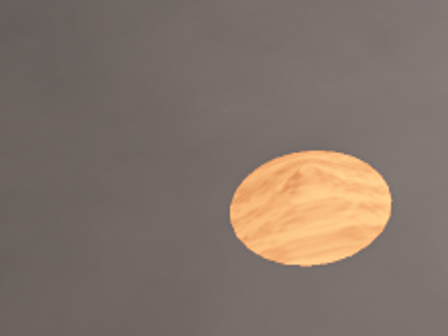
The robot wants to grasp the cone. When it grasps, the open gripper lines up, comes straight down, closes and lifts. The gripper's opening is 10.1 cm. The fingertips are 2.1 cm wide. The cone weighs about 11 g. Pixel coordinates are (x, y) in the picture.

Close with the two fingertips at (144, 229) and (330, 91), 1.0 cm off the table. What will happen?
The fingers miss it, and close on air.
